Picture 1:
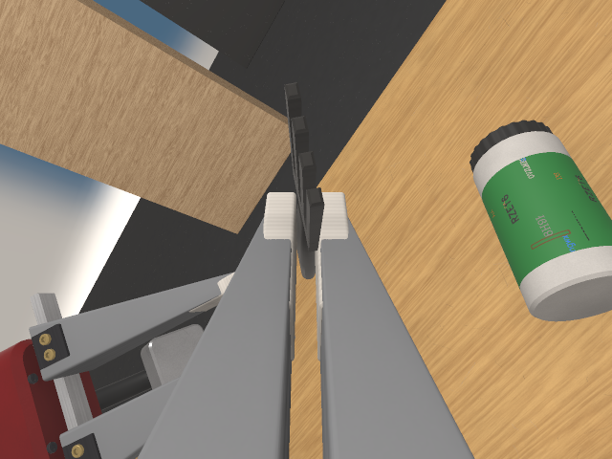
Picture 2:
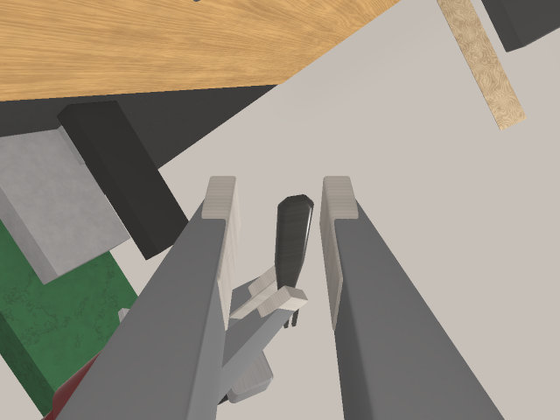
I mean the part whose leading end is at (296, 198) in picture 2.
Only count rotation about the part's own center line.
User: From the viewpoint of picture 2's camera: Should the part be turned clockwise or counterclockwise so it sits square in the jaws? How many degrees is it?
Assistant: counterclockwise, 11°
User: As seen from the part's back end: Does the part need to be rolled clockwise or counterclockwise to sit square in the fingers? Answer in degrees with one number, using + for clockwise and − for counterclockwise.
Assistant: 11
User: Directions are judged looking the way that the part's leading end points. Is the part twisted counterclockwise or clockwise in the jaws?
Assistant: counterclockwise
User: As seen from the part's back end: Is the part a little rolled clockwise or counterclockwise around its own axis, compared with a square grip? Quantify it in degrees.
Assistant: counterclockwise, 11°
